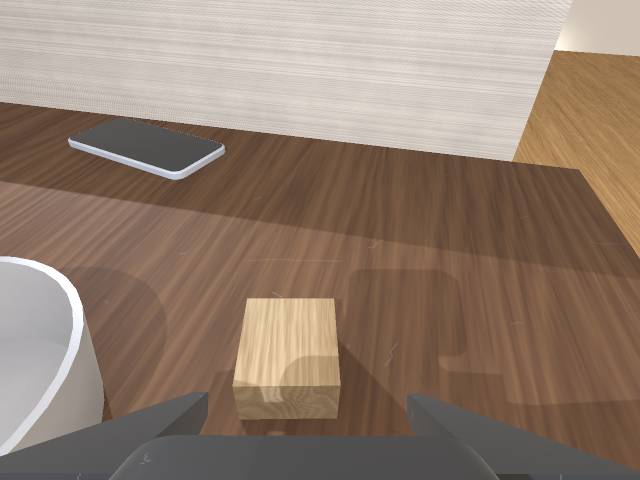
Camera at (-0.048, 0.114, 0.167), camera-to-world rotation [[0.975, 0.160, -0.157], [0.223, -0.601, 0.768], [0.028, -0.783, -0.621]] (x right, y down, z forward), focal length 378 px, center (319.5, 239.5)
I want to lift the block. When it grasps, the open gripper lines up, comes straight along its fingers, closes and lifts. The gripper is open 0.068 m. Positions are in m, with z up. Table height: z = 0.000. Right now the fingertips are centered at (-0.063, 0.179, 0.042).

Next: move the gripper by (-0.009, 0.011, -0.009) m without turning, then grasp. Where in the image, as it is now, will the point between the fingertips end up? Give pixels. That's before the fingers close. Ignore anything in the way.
(291, 384)

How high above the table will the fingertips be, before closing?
0.033 m

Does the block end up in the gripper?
No.

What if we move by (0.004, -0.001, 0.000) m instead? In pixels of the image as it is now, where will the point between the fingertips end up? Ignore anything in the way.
(320, 409)

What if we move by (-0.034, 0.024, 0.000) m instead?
(240, 330)
